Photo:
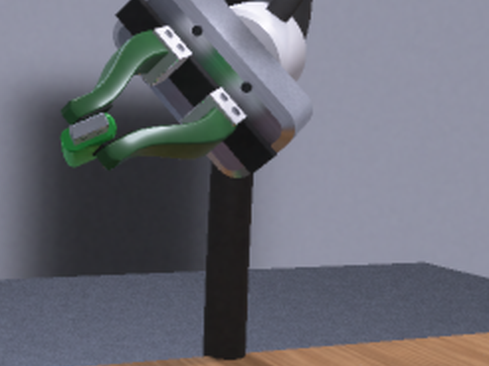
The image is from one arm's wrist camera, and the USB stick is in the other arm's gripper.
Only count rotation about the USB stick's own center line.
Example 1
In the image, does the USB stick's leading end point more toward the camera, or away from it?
Toward

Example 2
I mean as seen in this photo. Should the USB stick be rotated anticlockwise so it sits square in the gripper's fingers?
Yes
